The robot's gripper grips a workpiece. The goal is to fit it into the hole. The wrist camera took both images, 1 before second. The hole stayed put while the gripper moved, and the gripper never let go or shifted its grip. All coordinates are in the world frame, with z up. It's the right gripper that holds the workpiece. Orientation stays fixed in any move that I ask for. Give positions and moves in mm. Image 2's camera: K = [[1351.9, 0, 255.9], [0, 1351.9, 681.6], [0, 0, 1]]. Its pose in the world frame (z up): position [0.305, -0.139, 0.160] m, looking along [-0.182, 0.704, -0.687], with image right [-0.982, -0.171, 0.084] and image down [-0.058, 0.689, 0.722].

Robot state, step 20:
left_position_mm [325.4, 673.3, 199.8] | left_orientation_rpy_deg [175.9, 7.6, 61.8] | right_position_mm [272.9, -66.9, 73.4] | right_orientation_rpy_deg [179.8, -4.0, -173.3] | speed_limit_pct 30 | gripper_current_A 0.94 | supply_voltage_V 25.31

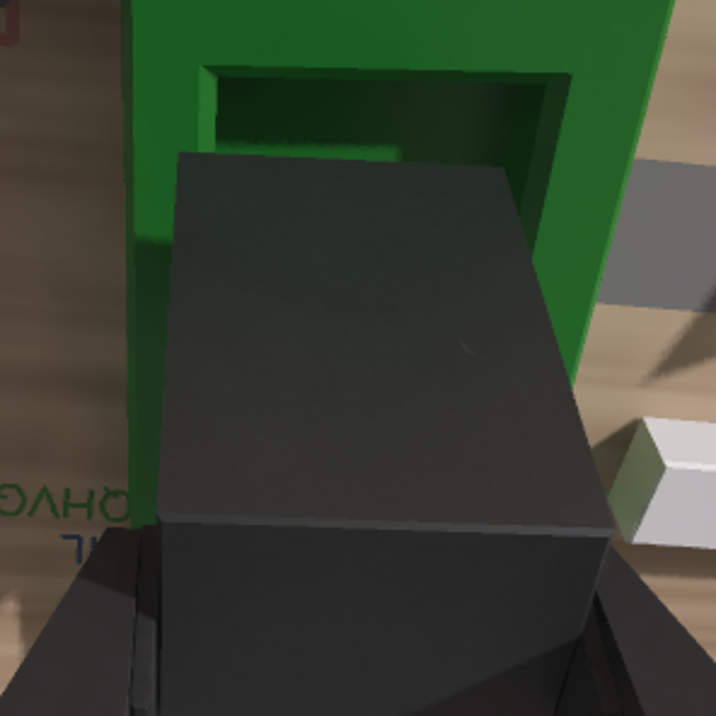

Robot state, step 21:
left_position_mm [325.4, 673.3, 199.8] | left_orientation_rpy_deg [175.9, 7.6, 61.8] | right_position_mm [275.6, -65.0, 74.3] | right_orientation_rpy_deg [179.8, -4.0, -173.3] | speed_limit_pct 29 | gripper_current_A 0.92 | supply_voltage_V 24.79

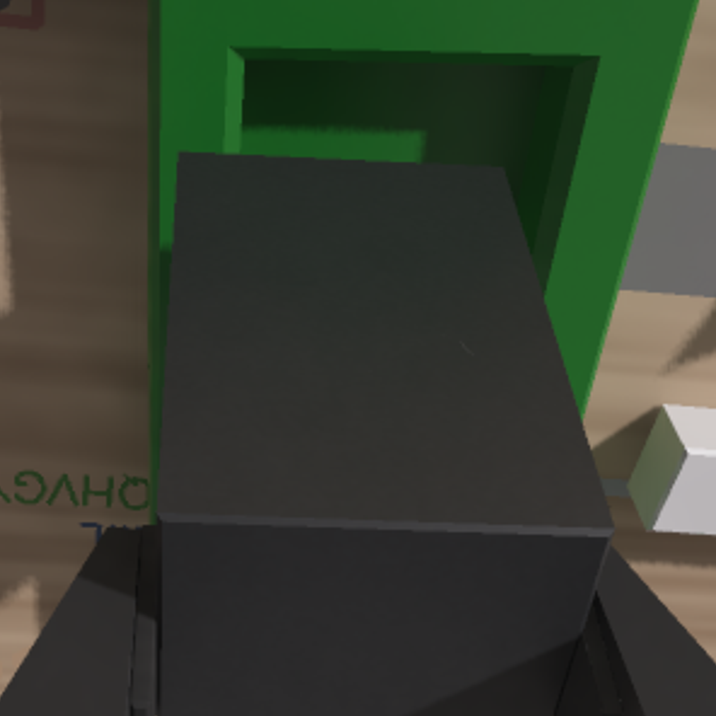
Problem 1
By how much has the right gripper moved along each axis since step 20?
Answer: [2.7, 1.9, 0.9]
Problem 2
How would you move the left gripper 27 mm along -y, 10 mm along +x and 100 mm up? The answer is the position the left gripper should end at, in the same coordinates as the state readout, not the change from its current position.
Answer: [335.4, 646.3, 299.8]
